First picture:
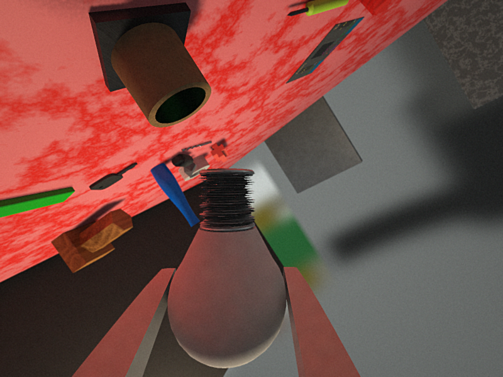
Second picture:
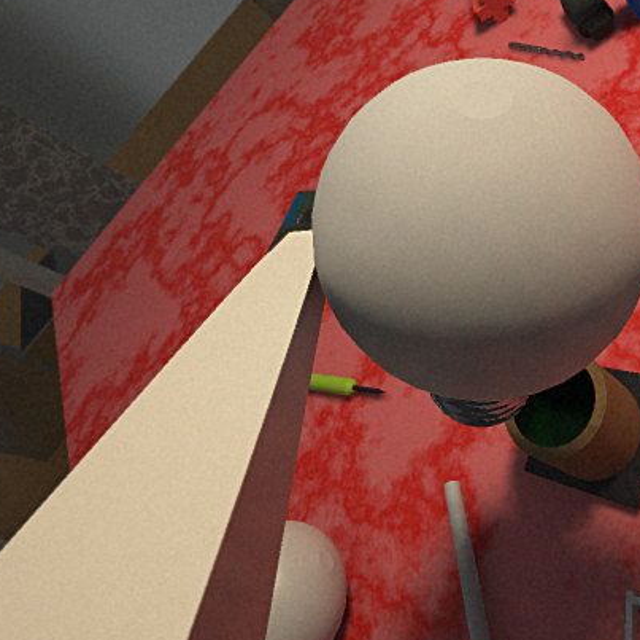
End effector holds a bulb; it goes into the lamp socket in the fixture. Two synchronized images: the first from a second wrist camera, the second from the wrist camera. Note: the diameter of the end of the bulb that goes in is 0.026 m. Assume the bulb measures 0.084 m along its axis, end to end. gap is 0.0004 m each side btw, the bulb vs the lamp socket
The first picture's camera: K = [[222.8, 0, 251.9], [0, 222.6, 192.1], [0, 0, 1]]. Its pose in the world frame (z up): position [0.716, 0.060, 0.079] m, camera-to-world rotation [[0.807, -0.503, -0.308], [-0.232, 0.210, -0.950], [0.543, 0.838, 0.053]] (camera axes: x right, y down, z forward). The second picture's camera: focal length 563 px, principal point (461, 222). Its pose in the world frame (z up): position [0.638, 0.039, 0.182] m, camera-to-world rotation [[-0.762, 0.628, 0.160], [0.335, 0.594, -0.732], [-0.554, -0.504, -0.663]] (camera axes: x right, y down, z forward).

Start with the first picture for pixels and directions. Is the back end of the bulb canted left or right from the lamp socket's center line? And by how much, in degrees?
32° left
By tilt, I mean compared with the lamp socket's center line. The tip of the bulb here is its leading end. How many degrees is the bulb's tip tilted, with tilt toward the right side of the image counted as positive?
32°
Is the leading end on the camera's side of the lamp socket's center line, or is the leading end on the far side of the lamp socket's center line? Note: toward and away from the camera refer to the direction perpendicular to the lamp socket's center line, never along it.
Camera's side
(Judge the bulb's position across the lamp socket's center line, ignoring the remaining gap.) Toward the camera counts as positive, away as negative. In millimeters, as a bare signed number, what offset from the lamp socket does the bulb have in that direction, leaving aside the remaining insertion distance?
5.4
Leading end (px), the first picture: (227, 170)
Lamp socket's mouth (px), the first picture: (181, 106)
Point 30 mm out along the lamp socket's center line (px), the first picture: (216, 160)
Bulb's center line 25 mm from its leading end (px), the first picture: (227, 224)
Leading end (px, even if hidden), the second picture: (480, 376)
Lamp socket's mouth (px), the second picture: (551, 399)
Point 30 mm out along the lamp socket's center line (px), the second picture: (499, 364)
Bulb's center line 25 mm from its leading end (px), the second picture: (480, 326)
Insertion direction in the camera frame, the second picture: [0.55, 0.50, 0.66]
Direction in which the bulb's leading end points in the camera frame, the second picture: [0.02, 0.63, 0.78]
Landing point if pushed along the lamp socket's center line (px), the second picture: (550, 418)
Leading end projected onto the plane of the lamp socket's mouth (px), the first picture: (181, 100)
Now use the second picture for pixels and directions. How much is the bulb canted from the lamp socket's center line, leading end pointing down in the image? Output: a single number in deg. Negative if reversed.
21
